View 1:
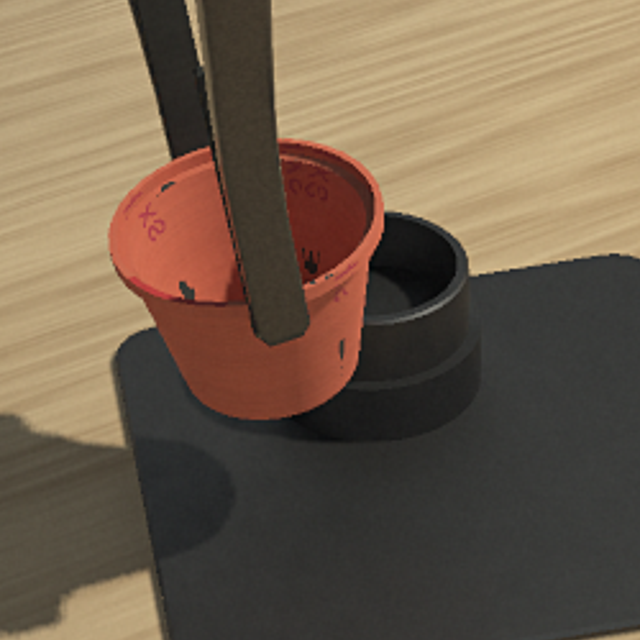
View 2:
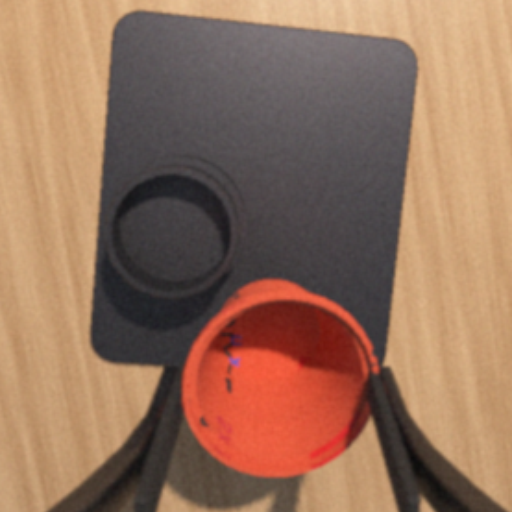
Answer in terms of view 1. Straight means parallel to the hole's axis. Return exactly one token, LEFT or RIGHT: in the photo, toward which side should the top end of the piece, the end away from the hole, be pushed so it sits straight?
RIGHT
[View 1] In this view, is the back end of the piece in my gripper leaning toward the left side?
Yes
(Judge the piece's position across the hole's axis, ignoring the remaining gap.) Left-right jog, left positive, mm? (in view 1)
-15.5 mm
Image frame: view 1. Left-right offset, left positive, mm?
15.5 mm
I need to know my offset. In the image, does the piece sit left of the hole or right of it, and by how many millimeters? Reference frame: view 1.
Left of it, 15.5 mm
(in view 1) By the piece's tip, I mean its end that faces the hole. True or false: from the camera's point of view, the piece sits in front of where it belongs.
True
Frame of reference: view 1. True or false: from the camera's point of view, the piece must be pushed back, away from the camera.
True
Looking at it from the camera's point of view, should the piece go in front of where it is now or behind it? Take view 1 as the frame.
behind
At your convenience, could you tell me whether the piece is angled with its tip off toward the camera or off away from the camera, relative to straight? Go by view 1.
Away
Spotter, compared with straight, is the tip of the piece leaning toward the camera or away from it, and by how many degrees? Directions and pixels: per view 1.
Away from the camera, 3°
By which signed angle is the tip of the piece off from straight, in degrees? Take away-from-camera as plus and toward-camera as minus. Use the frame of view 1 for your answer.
+3°
